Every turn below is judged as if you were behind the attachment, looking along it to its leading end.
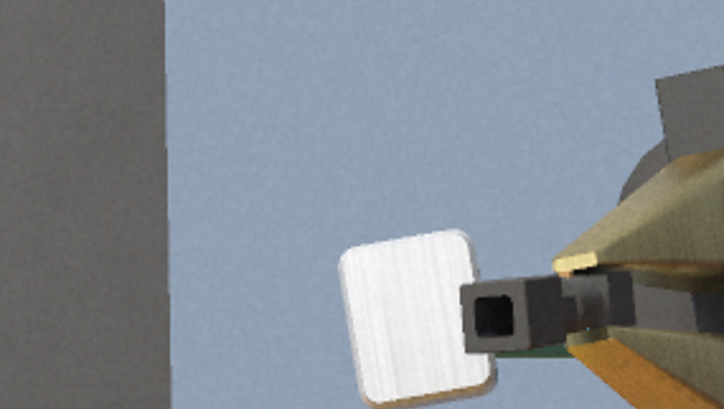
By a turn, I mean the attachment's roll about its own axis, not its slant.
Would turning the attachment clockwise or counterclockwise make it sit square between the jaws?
clockwise
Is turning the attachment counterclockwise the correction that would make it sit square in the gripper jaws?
no
